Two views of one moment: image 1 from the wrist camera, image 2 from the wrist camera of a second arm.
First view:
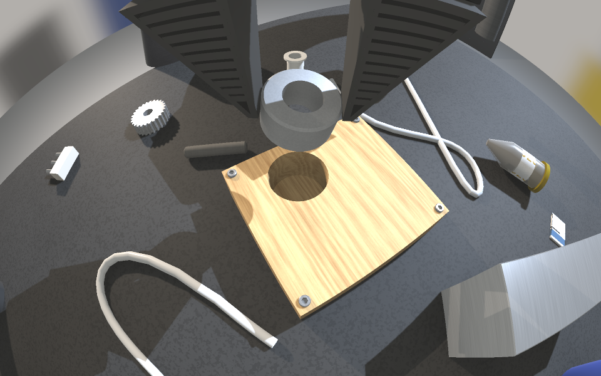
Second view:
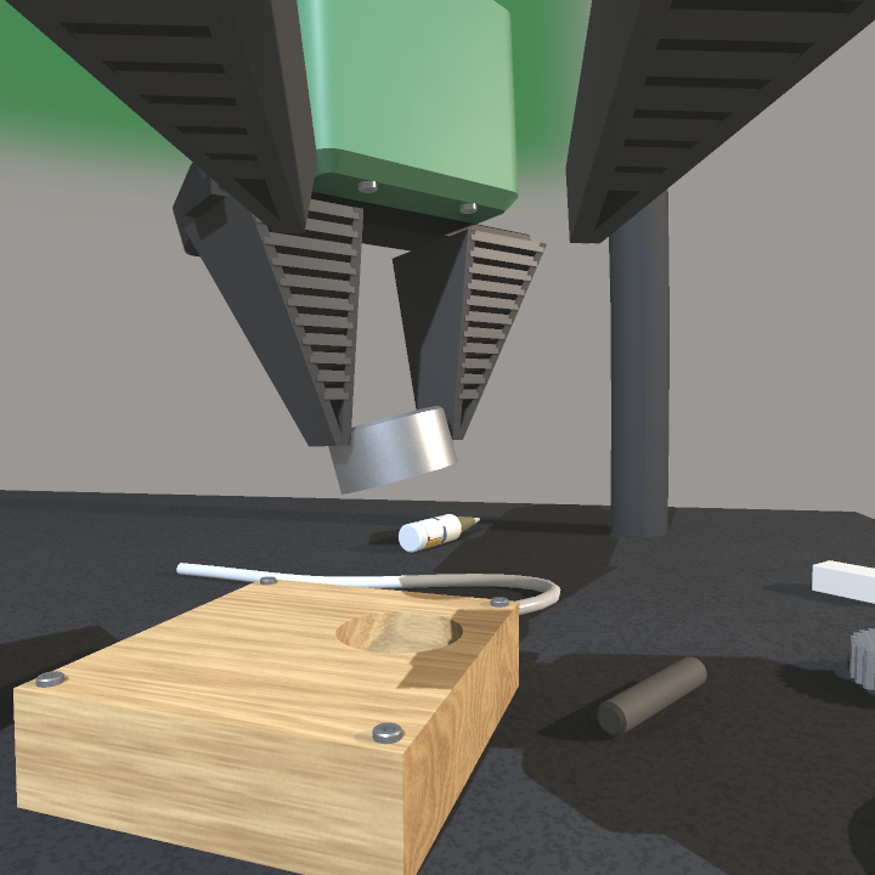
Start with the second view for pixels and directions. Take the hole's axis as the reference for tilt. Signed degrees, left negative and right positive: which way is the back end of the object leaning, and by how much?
-15°

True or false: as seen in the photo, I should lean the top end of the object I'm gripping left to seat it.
False

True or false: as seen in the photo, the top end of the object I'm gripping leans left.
True

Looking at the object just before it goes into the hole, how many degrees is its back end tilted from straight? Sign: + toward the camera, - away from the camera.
-4°

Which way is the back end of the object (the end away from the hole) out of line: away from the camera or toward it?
Away from the camera

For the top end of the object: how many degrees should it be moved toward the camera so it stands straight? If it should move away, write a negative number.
+4°
